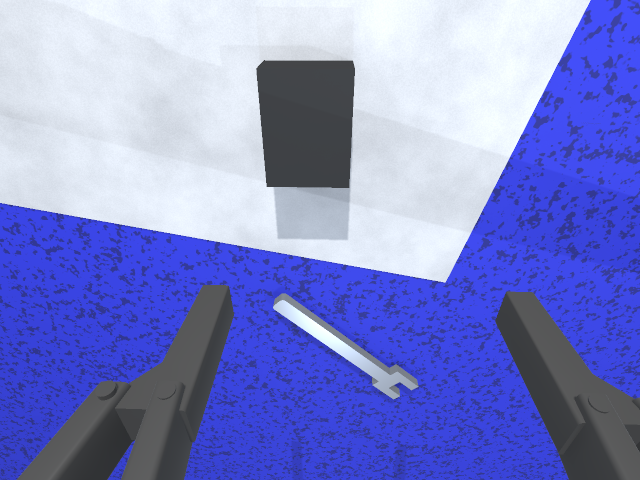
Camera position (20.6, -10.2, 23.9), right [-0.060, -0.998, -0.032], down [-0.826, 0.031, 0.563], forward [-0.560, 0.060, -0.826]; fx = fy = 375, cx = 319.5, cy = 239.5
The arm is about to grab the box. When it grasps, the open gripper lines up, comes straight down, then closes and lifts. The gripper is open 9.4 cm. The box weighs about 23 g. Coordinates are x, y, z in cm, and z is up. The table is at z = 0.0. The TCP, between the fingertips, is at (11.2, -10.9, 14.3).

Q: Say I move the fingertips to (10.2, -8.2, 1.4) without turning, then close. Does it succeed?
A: Yes.

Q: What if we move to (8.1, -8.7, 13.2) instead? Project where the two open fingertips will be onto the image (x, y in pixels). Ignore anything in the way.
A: (201, 337) and (421, 343)

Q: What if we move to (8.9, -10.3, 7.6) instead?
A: (255, 247) and (432, 250)
